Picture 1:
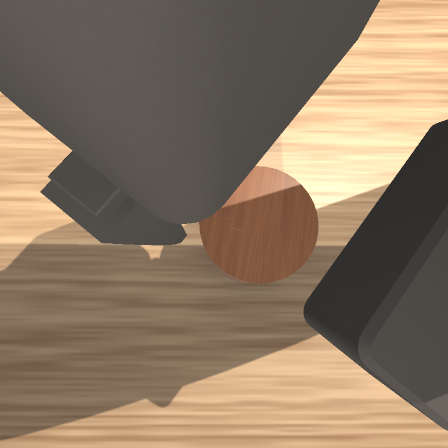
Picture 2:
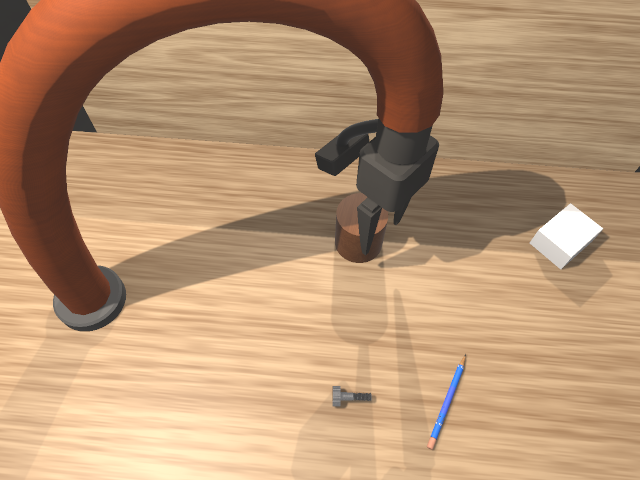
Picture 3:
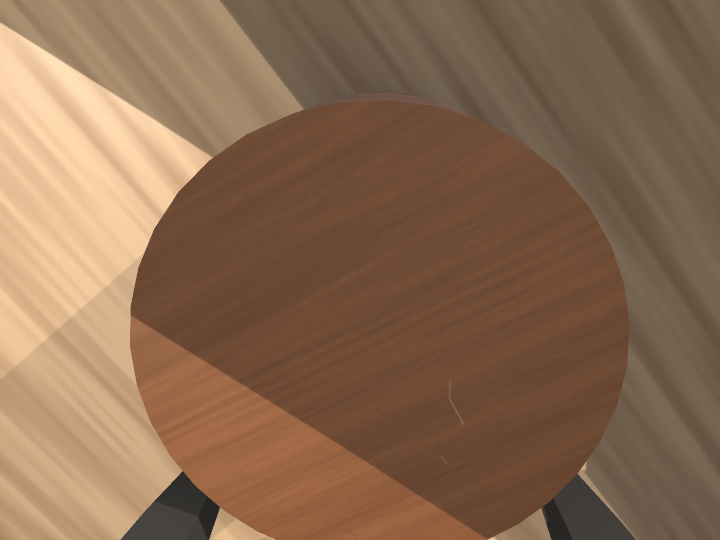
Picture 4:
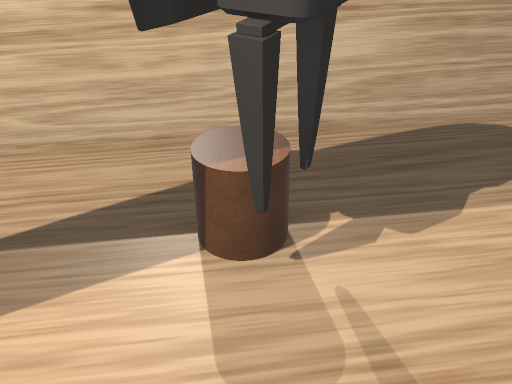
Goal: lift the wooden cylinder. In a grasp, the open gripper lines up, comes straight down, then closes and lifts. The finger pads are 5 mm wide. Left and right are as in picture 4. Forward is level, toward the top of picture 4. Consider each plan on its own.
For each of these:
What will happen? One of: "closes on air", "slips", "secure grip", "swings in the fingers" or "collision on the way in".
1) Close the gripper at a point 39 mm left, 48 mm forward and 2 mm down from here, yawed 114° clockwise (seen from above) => collision on the way in
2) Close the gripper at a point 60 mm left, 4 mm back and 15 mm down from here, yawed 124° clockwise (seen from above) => slips
